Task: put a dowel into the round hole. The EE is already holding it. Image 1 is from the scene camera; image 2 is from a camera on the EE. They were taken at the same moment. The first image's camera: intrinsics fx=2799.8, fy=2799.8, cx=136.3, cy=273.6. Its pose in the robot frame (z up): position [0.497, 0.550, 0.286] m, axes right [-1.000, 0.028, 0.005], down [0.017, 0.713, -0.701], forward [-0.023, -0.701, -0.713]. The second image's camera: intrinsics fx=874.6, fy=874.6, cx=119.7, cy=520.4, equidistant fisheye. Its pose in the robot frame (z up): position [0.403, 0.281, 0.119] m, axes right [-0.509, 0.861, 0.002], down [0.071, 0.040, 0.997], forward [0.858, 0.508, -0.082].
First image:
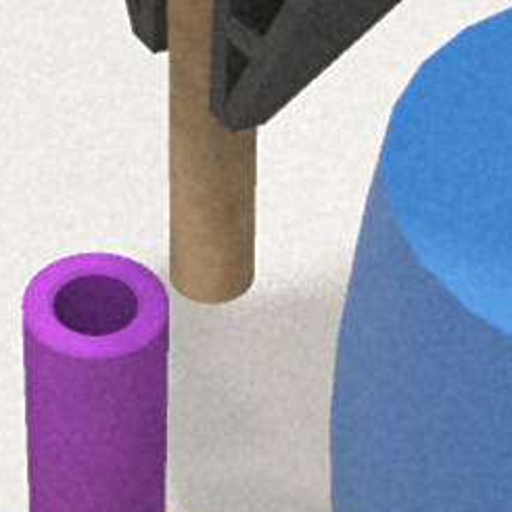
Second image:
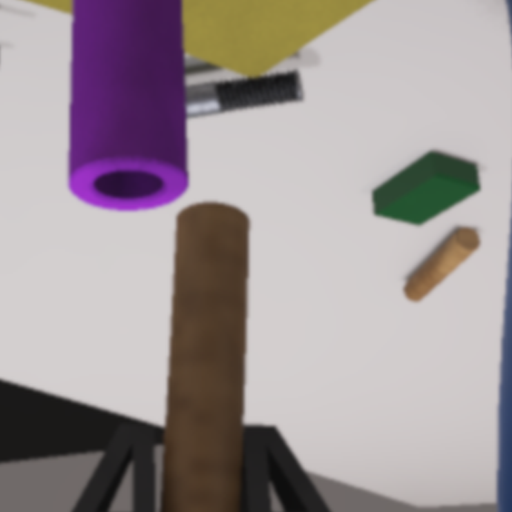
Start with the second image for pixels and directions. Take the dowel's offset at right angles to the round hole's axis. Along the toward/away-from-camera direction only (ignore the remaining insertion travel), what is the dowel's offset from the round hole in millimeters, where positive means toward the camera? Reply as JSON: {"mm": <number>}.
{"mm": 7.7}

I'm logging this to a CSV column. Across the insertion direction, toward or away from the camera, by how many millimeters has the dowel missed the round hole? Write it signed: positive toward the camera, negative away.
7.7

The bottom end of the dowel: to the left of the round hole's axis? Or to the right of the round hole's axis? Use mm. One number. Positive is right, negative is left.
10.8

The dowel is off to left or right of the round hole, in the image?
Right

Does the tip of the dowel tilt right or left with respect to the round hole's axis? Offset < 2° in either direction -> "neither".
right

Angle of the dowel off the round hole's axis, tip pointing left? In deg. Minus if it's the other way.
-3.8

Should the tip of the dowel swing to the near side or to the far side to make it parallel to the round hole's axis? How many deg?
near side, 1.5°

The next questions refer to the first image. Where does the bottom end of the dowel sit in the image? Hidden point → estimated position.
(212, 278)

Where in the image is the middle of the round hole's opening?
(95, 301)

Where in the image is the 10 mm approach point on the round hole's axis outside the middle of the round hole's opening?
(94, 236)

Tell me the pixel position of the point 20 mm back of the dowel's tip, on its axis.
(213, 131)

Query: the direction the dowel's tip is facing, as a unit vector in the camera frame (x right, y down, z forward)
[0.01, 0.75, 0.66]

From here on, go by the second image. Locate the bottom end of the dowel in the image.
(213, 216)

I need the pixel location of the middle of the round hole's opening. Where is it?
(128, 187)

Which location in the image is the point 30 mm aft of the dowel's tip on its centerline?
(202, 455)

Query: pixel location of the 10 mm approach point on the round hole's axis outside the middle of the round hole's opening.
(128, 255)

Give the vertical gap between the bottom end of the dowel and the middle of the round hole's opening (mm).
8.1 mm

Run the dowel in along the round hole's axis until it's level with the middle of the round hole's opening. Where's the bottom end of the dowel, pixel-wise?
(210, 159)

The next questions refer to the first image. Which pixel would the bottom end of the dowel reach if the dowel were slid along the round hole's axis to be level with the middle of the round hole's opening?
(210, 330)

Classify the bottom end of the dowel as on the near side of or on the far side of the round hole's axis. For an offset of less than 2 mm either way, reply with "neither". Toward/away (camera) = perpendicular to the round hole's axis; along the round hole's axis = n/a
near side

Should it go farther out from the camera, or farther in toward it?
Farther out from the camera, 4.1 mm.
